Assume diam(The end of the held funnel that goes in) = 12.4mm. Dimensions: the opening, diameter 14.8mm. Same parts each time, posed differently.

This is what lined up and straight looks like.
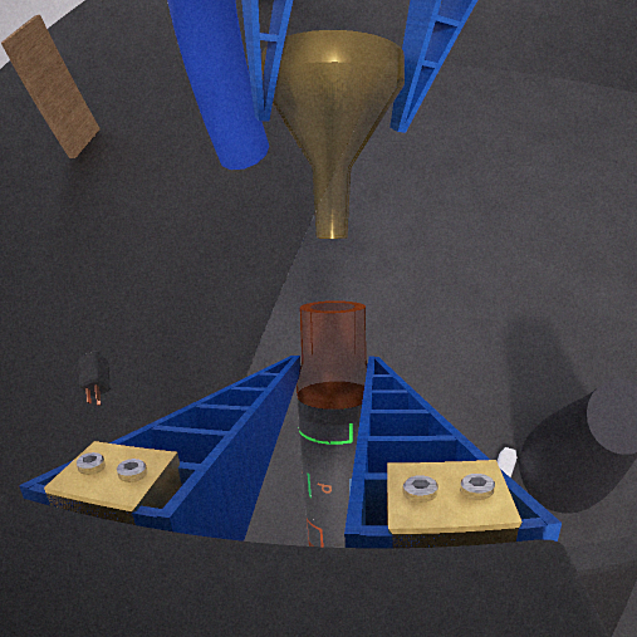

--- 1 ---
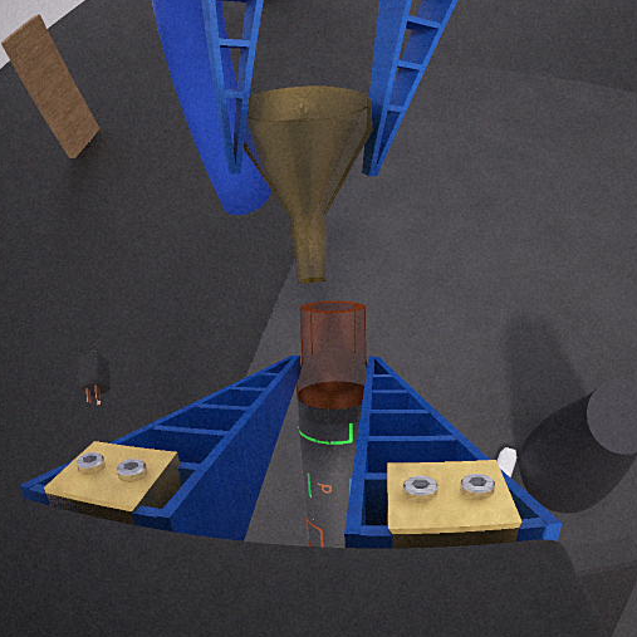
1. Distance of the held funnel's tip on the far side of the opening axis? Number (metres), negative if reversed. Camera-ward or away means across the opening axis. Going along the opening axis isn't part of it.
+0.008
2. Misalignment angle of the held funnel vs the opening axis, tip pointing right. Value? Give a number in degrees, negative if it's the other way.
+3.0
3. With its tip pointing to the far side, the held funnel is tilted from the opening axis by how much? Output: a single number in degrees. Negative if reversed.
-1.0
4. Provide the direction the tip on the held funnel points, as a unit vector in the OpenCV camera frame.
[0.05, 0.99, 0.14]
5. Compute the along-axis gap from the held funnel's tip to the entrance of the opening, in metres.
0.007

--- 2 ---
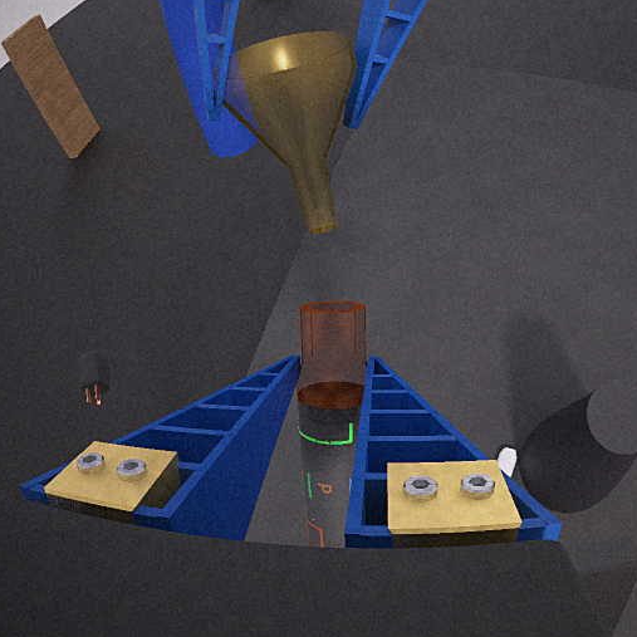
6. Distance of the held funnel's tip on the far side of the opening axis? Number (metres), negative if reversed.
+0.007
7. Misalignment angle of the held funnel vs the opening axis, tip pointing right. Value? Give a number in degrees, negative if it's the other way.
+13.5
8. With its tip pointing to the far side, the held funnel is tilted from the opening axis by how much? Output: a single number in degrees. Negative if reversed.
+6.2
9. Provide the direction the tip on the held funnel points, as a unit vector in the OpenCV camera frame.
[0.22, 0.93, 0.28]
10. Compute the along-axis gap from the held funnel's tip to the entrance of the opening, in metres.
0.025

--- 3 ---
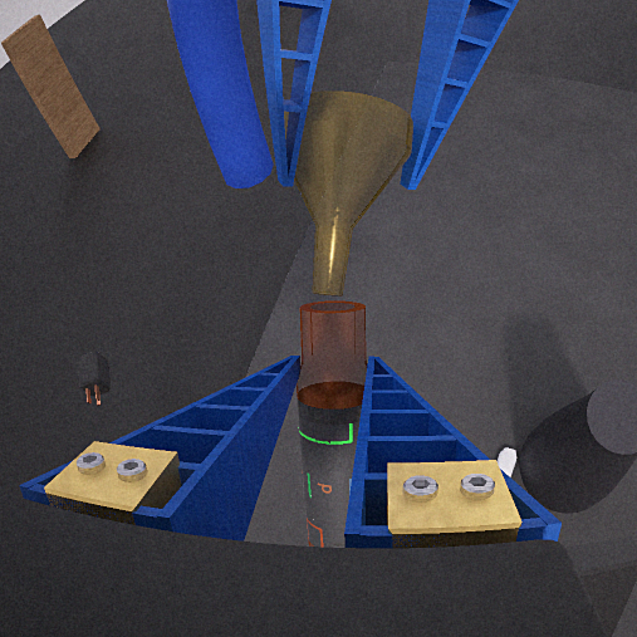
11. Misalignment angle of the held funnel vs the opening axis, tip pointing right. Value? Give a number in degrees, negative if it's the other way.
-6.4
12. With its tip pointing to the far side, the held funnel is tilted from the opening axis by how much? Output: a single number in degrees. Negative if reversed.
-10.9
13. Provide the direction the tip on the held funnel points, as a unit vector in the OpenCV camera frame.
[-0.09, 0.99, -0.05]
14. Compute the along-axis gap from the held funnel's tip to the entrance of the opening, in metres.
0.004

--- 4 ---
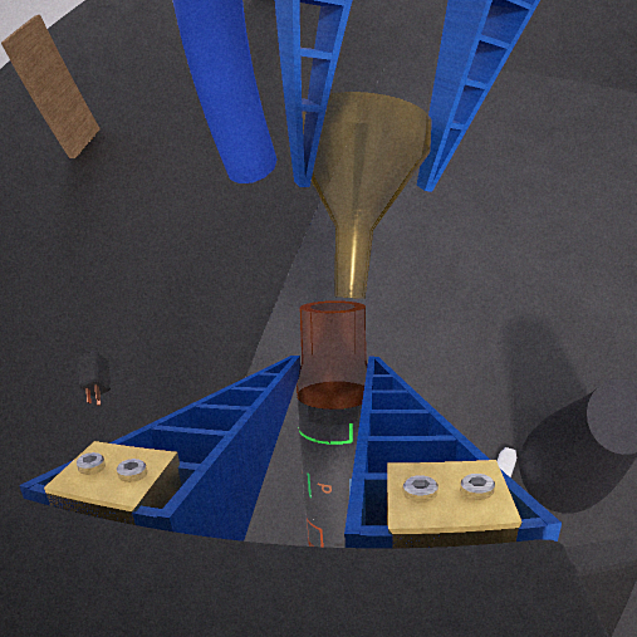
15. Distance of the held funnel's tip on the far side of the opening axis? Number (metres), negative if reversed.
-0.001
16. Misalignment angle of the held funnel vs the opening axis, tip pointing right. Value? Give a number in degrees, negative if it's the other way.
-4.5
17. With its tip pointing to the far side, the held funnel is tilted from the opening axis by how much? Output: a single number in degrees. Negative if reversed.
-9.0
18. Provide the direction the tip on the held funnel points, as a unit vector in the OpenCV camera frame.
[-0.07, 1.00, -0.01]
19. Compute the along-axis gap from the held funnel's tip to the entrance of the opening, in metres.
0.003

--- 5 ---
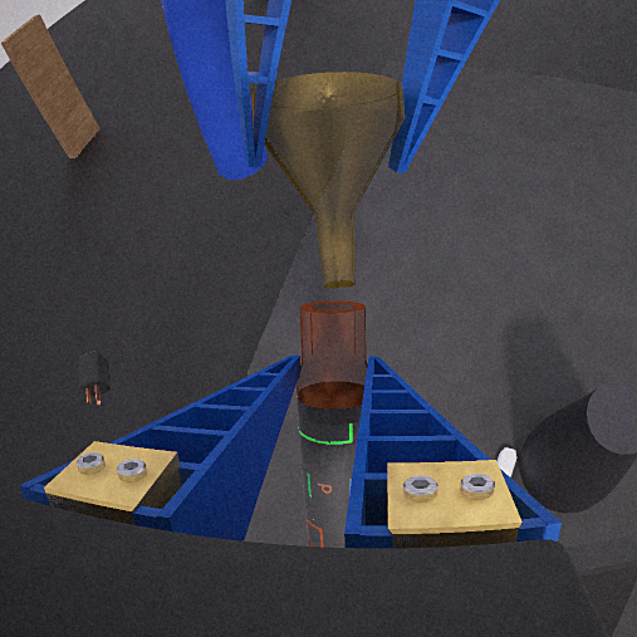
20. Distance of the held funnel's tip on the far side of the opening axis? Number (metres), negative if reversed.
-0.005
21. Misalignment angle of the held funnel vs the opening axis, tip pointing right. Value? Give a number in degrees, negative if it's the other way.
+3.6
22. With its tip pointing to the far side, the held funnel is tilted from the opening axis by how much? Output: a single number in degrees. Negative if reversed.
+1.8
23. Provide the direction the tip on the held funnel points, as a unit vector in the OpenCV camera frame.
[0.06, 0.98, 0.19]
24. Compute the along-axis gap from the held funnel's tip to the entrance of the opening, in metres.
0.008

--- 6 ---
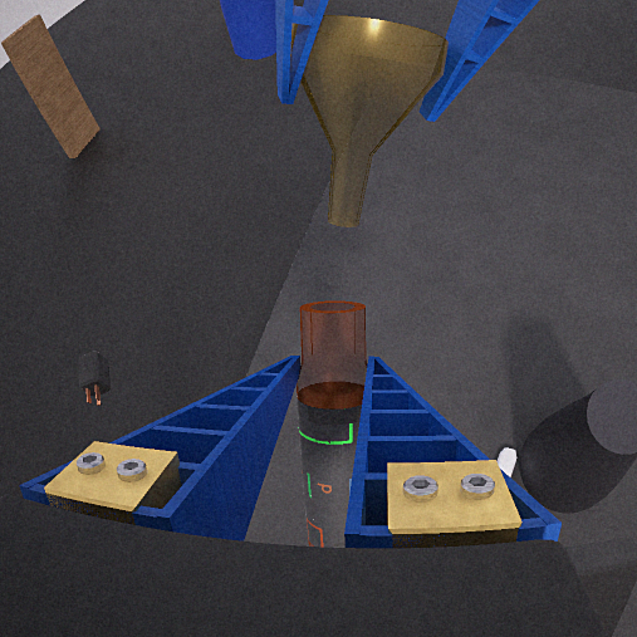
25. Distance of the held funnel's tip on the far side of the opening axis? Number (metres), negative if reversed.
-0.001
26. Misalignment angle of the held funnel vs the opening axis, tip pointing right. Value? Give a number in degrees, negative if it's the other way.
-7.1
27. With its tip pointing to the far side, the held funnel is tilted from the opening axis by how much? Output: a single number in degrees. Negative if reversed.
+15.0
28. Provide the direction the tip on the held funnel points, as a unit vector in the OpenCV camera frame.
[-0.15, 0.91, 0.39]
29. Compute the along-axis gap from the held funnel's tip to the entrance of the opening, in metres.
0.027

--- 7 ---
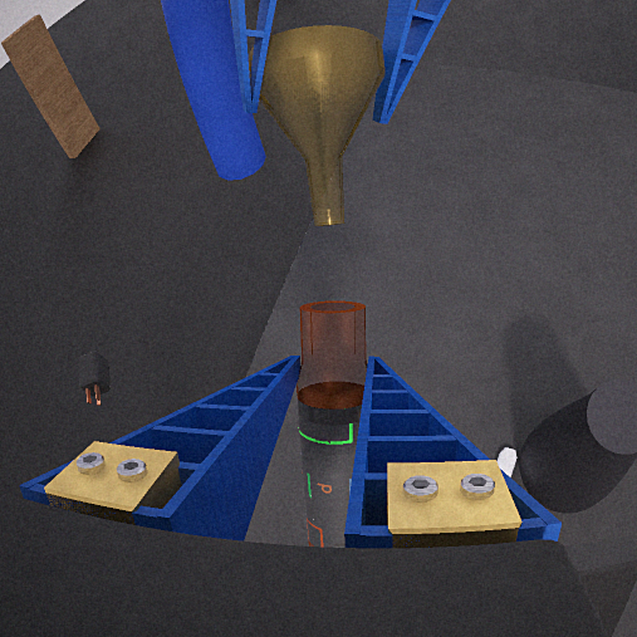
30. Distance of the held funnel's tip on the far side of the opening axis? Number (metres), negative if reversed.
+0.006
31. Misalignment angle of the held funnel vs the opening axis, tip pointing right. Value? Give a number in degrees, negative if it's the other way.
+5.2
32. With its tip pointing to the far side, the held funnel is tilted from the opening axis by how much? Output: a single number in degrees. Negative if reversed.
-2.4
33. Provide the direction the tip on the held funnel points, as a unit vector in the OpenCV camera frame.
[0.09, 0.99, 0.12]
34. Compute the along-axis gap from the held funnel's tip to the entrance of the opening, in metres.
0.027
